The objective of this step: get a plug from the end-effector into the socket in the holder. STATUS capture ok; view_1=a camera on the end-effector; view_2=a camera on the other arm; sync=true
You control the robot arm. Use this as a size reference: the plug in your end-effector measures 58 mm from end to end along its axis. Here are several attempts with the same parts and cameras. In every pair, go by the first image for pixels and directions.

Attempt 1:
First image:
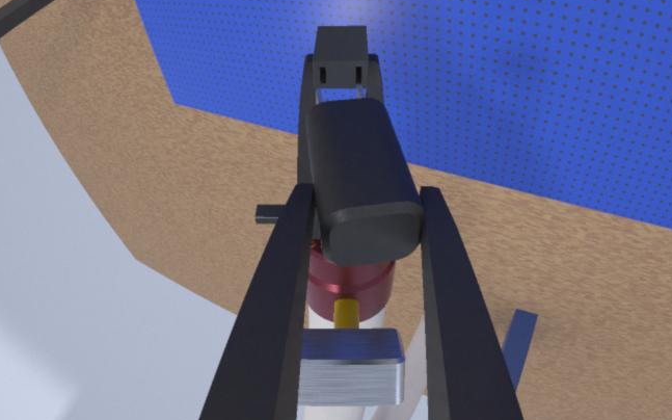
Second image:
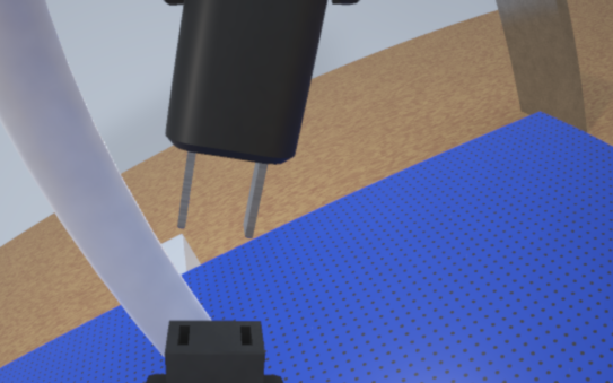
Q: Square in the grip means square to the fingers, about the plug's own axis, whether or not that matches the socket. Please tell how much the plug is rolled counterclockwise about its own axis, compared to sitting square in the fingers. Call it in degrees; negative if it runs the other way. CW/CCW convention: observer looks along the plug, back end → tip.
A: 0
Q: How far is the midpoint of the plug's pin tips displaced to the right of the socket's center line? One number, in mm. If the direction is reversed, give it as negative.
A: -0.4
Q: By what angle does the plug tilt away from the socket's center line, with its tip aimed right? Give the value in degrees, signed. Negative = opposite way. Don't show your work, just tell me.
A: -9
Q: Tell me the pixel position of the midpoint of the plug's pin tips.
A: (338, 94)
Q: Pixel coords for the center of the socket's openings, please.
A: (340, 75)
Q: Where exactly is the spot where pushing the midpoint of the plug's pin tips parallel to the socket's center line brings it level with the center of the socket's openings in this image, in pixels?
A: (340, 62)

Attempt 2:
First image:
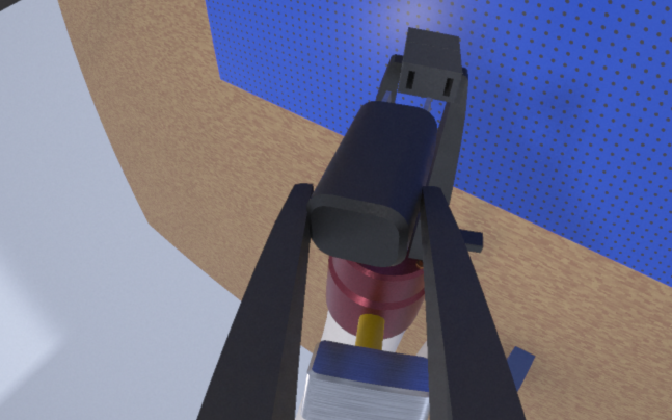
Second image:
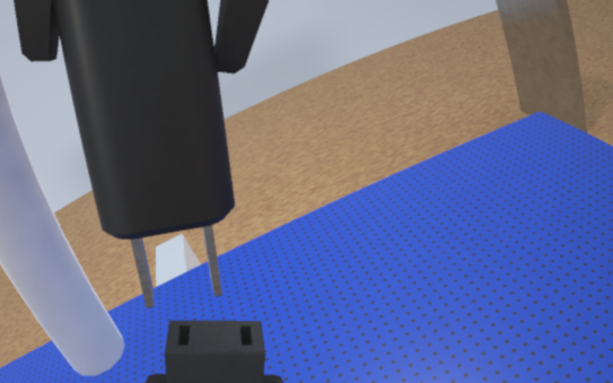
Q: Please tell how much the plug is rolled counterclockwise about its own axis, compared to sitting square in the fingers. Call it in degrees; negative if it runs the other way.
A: 0
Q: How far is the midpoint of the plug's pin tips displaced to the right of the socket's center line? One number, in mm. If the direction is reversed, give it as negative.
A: -6.2
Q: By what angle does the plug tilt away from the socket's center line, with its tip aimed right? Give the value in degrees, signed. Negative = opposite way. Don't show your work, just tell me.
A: +8
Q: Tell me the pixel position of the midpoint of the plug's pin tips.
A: (408, 102)
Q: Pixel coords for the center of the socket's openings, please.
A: (429, 83)
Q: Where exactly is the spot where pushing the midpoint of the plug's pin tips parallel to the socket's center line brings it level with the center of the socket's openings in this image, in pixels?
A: (410, 85)

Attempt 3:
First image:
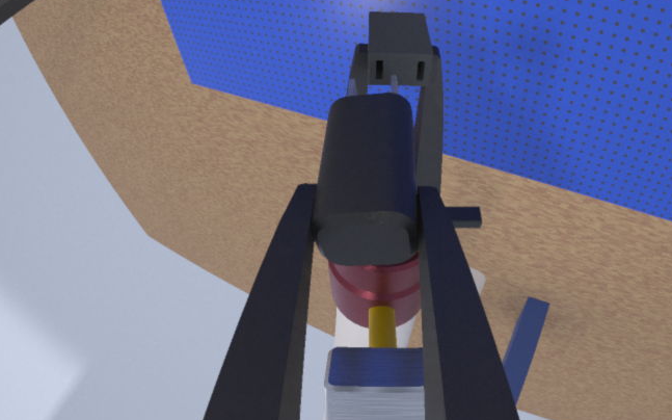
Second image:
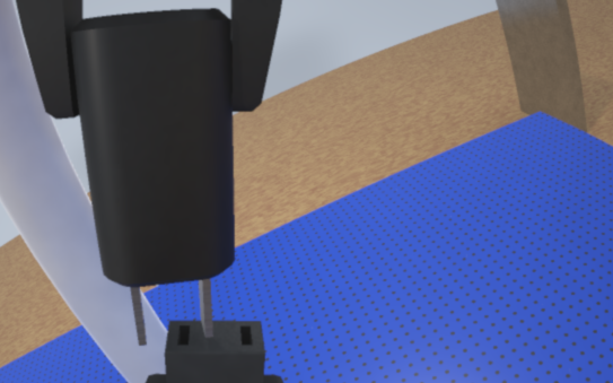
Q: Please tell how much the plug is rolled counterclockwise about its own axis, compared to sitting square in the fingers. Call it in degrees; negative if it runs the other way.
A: +9
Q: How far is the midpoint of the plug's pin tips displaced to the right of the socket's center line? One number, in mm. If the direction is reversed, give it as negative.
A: -8.1
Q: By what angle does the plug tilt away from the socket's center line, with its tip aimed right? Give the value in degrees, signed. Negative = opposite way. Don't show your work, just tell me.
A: +2
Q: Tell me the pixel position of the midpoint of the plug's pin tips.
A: (374, 84)
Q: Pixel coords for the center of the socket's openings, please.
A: (400, 70)
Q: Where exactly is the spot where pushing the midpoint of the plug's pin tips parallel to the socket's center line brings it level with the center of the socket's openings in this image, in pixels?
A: (374, 79)

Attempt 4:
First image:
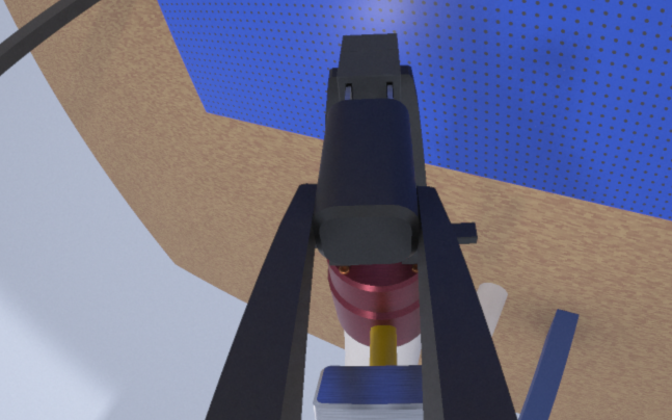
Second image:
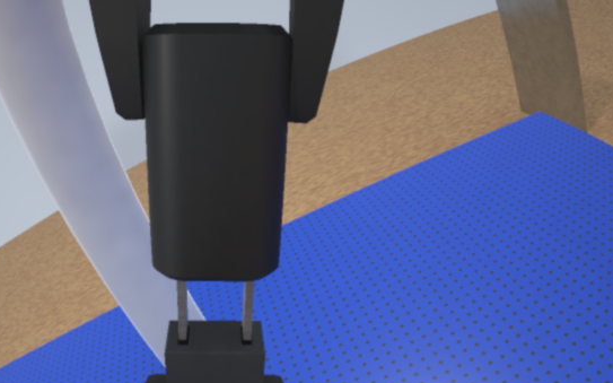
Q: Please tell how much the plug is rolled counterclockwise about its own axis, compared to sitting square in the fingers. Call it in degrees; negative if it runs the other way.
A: +4
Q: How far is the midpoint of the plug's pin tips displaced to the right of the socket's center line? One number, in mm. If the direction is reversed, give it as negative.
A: 0.0
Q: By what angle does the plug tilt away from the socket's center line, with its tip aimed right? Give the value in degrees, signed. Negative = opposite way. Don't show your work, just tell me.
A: 0
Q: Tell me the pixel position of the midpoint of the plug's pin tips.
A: (369, 94)
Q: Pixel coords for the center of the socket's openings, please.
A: (369, 92)
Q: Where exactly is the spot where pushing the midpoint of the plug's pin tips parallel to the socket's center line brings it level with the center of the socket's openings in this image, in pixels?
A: (369, 92)
